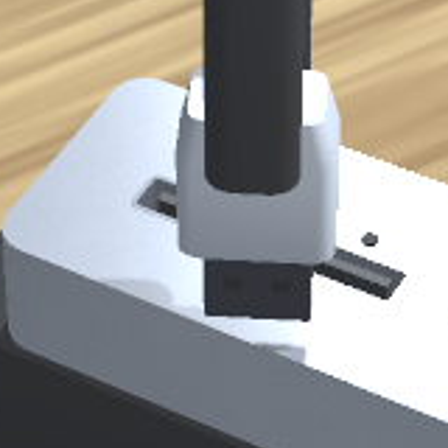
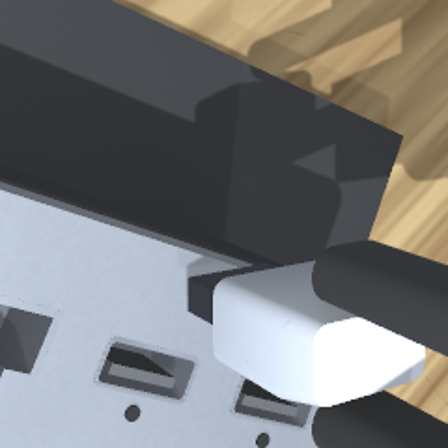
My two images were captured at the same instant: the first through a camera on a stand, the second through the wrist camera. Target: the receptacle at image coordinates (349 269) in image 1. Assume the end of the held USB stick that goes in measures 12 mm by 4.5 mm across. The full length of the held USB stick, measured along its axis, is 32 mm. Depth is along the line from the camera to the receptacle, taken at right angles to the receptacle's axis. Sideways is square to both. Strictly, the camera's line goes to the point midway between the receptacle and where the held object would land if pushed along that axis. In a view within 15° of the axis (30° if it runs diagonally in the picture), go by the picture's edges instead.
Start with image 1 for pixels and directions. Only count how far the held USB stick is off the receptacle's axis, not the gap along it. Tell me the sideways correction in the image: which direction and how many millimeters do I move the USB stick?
Right, 10.2 mm
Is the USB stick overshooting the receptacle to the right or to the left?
left
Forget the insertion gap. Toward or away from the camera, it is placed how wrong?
Too much toward the camera
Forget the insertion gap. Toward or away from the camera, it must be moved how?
Away from the camera
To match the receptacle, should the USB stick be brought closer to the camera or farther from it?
Farther
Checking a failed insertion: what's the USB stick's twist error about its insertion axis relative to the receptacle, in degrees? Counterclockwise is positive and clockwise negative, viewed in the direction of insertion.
24°
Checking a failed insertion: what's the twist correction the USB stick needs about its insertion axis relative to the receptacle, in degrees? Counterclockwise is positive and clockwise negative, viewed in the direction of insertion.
-24°
